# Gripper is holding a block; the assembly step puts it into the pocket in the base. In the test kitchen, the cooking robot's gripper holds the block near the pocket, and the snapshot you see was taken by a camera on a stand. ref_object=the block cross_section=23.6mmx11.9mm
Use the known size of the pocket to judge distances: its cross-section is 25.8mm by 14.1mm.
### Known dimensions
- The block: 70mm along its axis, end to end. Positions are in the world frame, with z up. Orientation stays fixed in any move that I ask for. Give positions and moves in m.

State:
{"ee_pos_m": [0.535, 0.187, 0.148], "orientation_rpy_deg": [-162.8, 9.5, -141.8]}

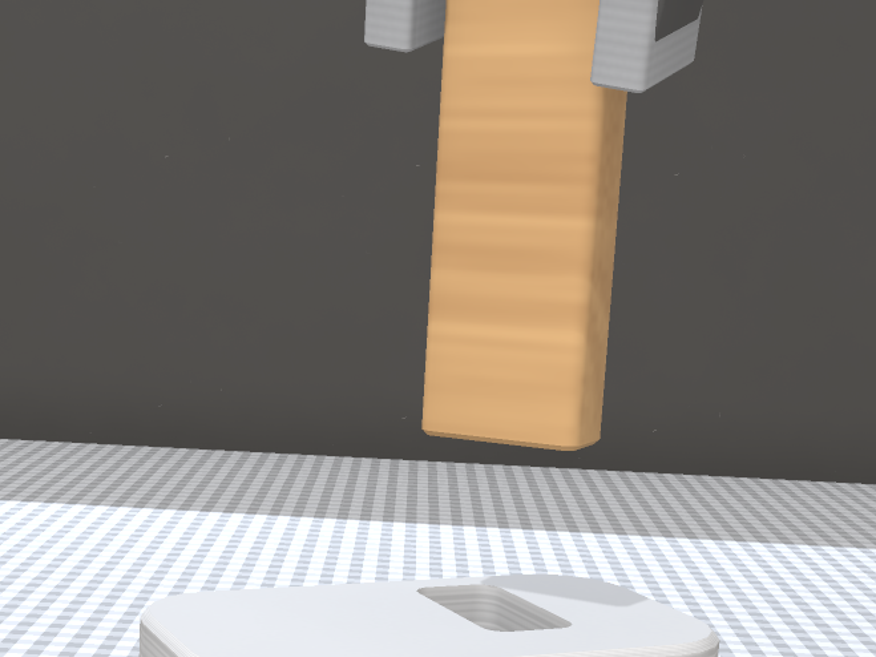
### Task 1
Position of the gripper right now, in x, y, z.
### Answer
[0.535, 0.187, 0.148]
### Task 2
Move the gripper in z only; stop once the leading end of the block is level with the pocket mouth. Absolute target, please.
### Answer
[0.535, 0.187, 0.123]
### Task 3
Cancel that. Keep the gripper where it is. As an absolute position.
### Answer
[0.535, 0.187, 0.148]
